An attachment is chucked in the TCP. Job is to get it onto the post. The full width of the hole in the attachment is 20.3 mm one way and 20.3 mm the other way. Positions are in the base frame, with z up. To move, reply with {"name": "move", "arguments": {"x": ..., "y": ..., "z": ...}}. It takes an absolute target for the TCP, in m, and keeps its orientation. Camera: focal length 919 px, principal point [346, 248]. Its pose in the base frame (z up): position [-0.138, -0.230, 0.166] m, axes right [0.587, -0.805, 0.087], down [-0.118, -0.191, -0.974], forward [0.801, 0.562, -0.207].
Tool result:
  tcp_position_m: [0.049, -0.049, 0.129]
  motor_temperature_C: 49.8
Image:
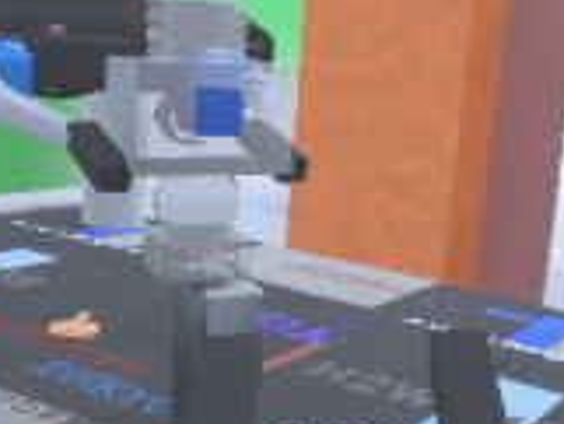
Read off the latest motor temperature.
49.8 C
